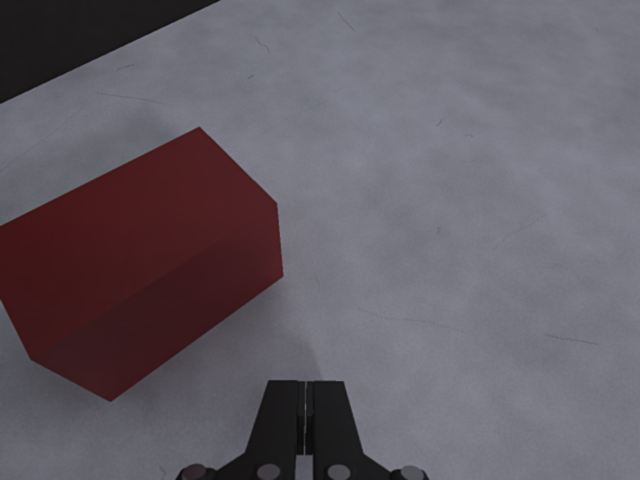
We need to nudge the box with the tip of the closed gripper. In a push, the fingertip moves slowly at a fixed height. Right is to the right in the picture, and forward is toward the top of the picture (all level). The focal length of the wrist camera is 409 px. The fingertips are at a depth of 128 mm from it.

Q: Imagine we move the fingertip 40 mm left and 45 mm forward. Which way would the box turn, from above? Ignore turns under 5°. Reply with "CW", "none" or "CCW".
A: CCW

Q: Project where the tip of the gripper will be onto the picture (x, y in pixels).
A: (201, 270)

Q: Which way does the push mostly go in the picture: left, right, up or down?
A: up

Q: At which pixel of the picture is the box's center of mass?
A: (155, 261)
